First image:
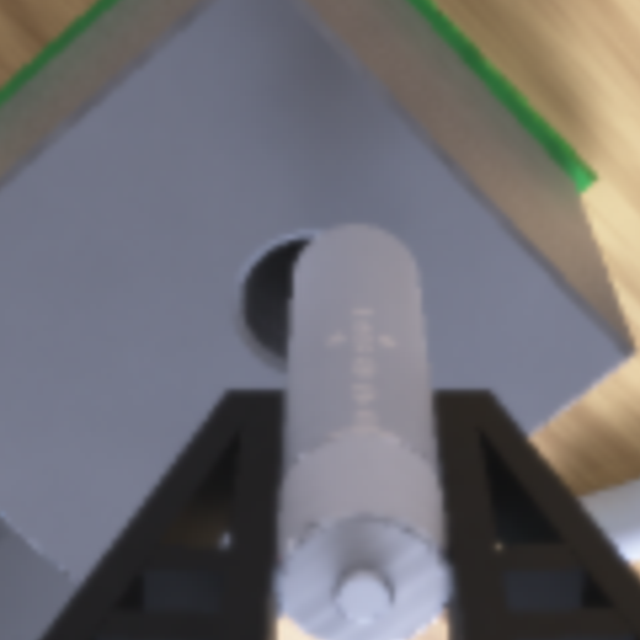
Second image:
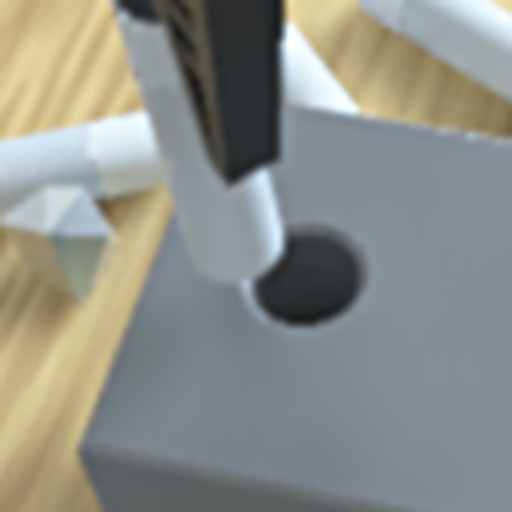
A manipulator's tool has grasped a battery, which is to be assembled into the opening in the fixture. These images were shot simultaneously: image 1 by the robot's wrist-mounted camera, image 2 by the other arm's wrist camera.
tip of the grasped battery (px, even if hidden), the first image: (356, 279)
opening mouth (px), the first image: (312, 306)
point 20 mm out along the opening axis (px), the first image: (308, 418)
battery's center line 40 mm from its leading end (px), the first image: (362, 549)
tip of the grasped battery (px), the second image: (236, 245)
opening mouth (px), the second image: (305, 276)
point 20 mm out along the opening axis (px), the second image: (279, 171)
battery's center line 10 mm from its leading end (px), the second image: (221, 193)
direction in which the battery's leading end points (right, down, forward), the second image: [0.06, 0.49, 0.87]
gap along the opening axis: 6.5 mm
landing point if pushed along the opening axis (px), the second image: (245, 278)
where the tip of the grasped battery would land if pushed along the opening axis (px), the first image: (355, 248)
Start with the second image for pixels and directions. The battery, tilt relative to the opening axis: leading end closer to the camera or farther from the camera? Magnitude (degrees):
0.0°
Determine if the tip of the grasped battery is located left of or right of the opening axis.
left
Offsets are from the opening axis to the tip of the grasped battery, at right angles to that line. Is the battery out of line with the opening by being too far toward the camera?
No
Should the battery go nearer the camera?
Yes
